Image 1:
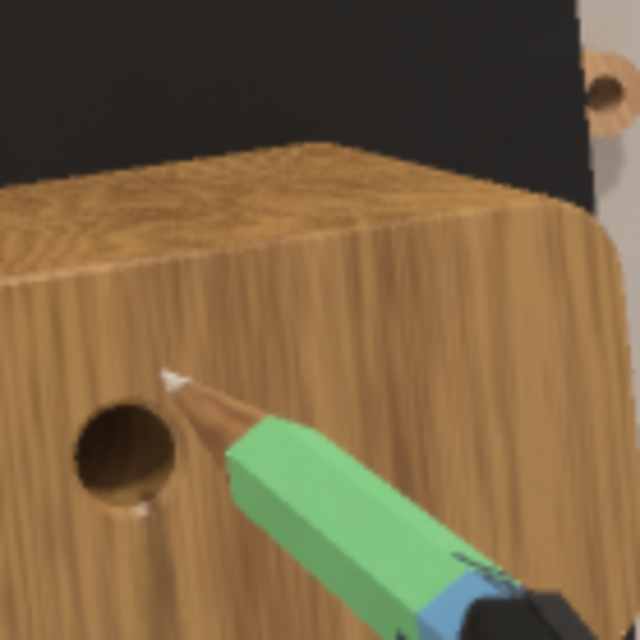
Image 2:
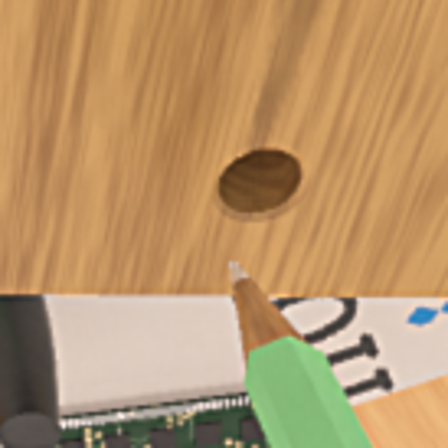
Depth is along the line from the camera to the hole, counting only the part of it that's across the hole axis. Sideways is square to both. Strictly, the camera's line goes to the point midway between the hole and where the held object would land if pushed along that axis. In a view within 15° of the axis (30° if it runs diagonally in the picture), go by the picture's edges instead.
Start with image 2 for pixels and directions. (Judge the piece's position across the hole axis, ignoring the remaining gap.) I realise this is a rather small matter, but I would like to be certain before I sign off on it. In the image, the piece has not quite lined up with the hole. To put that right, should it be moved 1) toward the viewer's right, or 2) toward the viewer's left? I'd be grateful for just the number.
1
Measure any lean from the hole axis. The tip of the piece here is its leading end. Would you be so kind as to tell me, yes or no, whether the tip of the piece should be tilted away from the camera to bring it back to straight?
No
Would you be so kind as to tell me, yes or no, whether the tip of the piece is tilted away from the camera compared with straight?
Yes
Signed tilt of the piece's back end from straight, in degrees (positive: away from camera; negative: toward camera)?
-6°
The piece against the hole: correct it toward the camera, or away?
toward the camera
